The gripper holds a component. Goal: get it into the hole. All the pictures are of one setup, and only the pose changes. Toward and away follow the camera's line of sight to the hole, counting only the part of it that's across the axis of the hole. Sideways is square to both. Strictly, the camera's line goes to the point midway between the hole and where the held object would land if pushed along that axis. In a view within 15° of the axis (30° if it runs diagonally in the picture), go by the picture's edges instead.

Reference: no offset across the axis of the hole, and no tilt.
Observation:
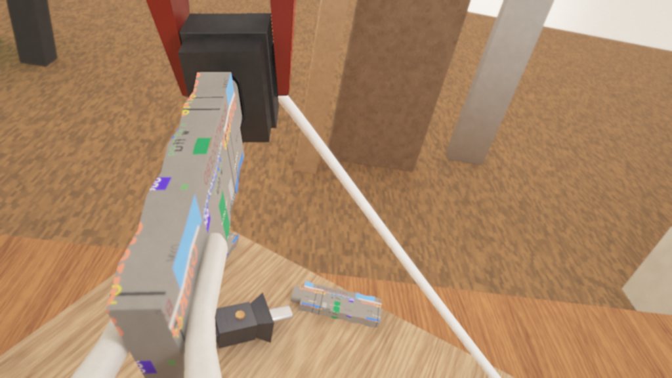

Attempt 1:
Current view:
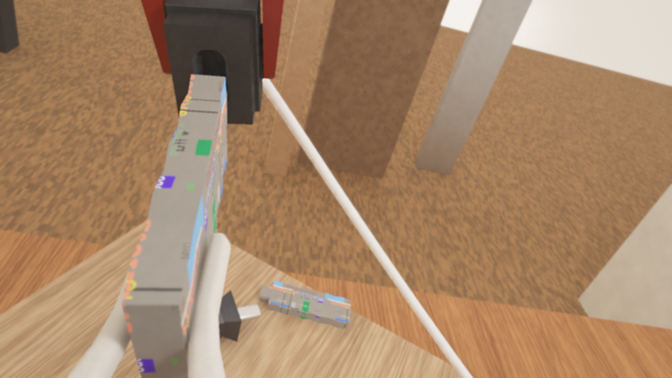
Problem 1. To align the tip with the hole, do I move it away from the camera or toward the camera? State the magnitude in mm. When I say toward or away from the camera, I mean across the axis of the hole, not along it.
toward, 8.2 mm
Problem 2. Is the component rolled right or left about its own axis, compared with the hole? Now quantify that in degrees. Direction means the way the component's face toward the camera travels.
right, 3°
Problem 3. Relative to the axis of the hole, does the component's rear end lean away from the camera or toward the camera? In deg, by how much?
toward, 1°
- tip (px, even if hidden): [213, 105]
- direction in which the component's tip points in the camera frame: [-0.09, -0.64, 0.76]

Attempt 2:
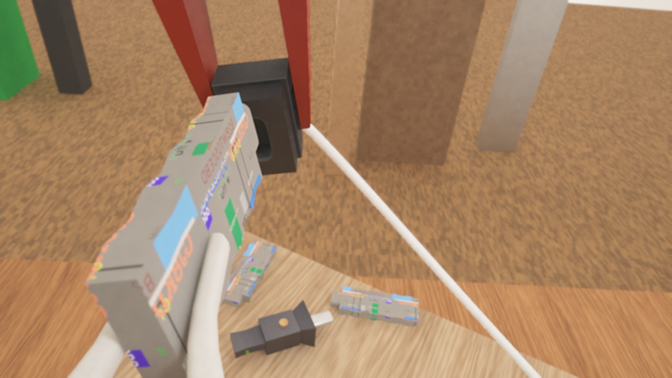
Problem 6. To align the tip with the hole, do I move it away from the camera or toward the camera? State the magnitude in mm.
away, 9.6 mm
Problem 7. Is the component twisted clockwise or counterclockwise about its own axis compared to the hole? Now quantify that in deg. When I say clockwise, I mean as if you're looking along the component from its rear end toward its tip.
counterclockwise, 3°
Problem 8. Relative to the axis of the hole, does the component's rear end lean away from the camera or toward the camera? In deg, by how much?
toward, 8°
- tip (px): [242, 126]
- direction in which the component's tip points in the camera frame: [0.03, -0.54, 0.84]

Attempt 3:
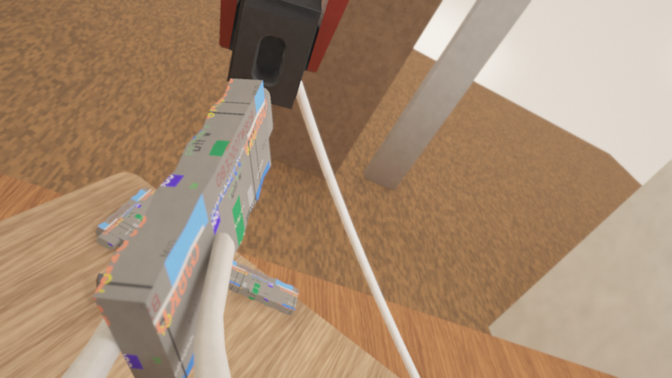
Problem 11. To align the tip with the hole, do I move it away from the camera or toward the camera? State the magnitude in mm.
toward, 6.8 mm
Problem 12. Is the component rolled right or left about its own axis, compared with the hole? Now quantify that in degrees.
left, 17°
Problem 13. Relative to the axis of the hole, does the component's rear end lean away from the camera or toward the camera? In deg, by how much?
toward, 1°
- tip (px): [259, 109]
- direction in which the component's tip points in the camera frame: [0.11, -0.62, 0.77]

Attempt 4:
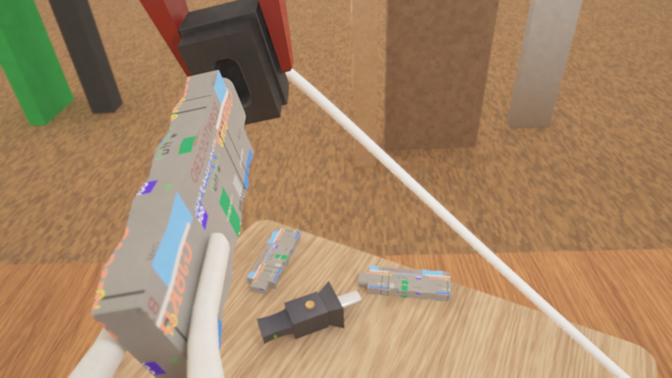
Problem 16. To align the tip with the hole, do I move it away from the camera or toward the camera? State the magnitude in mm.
0.0 mm
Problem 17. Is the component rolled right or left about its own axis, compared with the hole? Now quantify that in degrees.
0°
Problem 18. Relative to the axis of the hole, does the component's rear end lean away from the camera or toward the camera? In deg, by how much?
0°
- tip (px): [227, 101]
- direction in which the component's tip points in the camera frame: [-0.03, -0.66, 0.75]

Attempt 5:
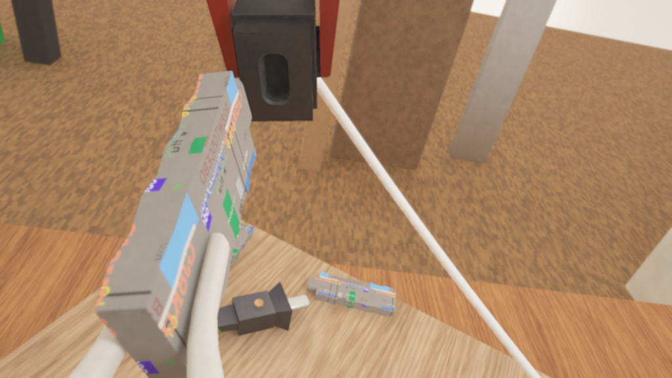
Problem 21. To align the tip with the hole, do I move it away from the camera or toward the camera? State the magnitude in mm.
toward, 5.0 mm
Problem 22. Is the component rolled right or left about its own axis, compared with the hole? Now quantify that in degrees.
left, 7°
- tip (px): [235, 101]
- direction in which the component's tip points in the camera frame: [0.00, -0.66, 0.75]

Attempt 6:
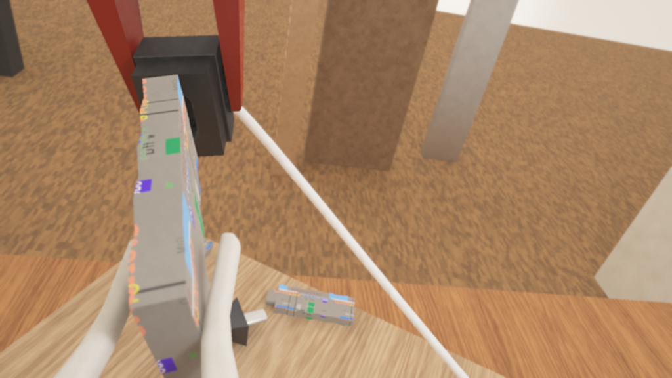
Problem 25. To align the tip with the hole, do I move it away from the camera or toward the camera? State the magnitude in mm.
away, 7.9 mm
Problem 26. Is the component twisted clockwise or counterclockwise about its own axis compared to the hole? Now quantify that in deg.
0°
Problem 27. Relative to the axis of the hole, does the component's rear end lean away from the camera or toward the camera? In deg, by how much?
toward, 5°
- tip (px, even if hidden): [172, 106]
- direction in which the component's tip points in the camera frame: [-0.27, -0.63, 0.73]

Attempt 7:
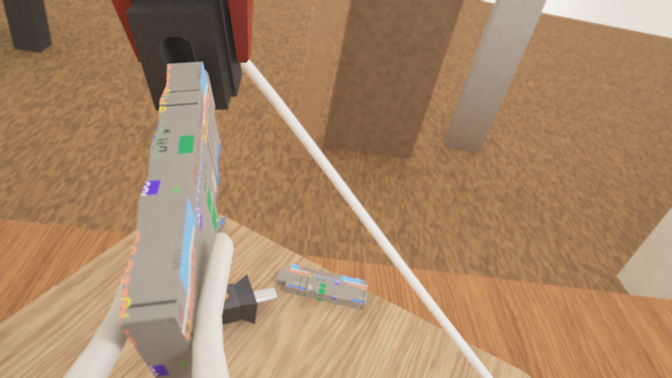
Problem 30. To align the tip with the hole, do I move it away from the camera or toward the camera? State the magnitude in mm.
toward, 2.3 mm
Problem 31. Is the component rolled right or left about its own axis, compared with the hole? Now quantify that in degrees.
0°
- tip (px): [198, 89]
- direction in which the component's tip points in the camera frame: [-0.14, -0.71, 0.69]
